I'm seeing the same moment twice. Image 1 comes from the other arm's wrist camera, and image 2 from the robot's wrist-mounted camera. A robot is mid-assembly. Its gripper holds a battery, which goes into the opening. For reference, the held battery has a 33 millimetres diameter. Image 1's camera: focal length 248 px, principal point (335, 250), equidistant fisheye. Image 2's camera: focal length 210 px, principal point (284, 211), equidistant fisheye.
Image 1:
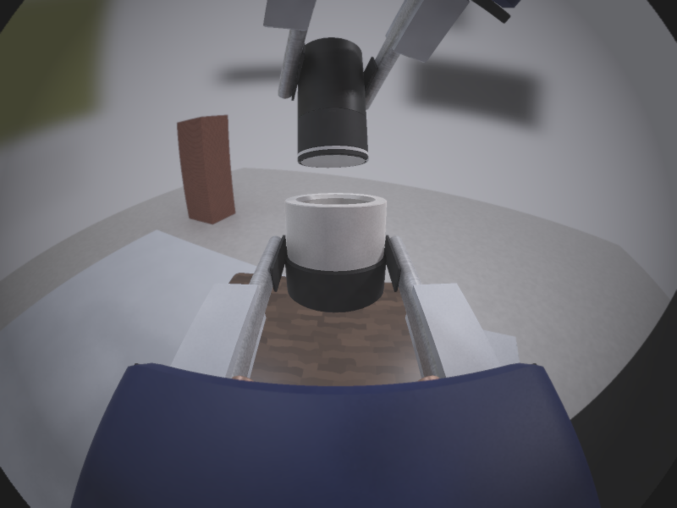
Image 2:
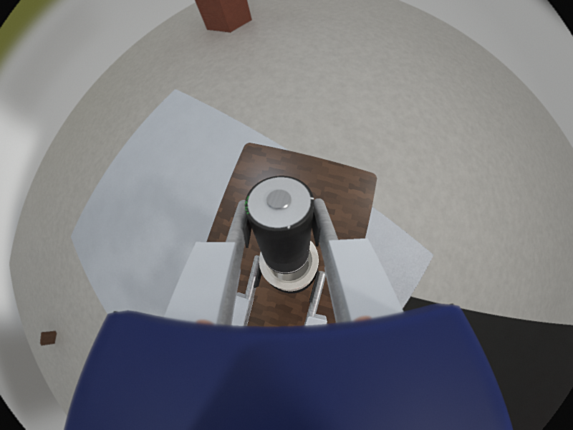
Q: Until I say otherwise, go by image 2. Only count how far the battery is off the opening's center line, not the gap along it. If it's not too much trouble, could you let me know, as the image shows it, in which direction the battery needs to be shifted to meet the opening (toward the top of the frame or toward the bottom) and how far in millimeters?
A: Toward the bottom of the frame, 2.1 mm
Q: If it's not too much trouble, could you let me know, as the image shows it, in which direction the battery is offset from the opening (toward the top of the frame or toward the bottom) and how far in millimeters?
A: Toward the top of the frame, 2.1 mm
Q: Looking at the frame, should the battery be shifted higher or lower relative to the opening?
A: Lower
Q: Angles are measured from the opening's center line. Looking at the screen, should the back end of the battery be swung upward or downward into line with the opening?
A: downward
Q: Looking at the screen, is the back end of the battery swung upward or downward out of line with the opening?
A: upward
